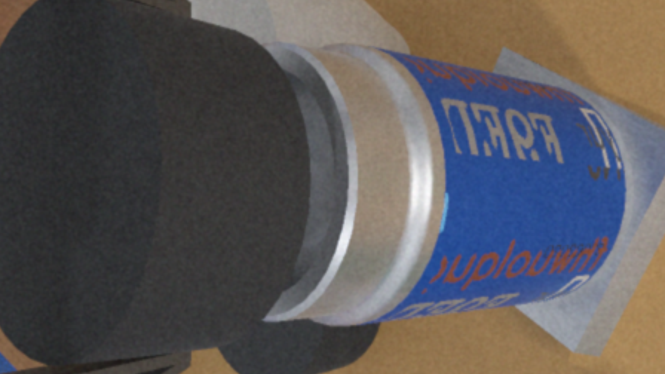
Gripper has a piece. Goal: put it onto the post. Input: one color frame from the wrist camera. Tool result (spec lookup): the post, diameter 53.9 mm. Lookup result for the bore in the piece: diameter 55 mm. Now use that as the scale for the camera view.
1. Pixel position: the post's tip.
(260,182)

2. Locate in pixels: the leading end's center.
(199,188)

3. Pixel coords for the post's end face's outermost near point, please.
(348,184)

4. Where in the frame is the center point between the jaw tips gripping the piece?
(176,185)

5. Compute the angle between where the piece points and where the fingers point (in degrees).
10°

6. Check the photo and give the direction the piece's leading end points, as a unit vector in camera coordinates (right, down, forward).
[0.61, 0.02, 0.79]

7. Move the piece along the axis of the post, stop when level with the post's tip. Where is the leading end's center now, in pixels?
(252,190)

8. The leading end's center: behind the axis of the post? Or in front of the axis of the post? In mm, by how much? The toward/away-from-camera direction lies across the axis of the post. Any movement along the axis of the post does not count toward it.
Behind, 2.5 mm

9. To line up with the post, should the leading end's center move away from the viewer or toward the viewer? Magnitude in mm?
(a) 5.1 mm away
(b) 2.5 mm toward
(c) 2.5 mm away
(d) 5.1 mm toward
b

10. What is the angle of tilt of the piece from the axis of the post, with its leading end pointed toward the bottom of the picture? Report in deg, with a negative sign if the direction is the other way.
2

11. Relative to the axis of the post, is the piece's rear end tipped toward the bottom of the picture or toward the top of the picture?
Up

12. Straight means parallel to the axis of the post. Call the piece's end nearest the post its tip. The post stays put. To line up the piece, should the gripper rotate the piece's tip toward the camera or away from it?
Rotate the tip 6° toward the camera.

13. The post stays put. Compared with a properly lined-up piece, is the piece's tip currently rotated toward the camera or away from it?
The tip is rotated 6° away from the camera.
